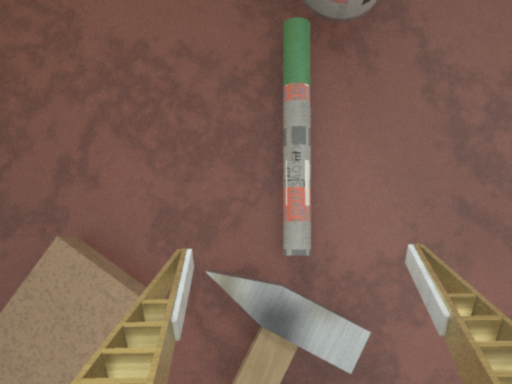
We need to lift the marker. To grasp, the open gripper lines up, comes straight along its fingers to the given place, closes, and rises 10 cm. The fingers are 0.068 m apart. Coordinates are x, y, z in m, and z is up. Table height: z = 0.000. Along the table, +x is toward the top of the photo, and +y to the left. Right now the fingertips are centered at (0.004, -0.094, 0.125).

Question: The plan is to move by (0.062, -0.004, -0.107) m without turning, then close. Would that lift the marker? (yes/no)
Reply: no

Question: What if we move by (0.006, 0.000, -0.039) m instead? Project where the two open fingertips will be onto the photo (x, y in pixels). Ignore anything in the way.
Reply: (208, 239) and (374, 235)

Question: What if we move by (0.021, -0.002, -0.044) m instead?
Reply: (214, 202) and (375, 199)

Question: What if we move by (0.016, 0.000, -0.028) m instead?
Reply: (204, 212) and (381, 208)
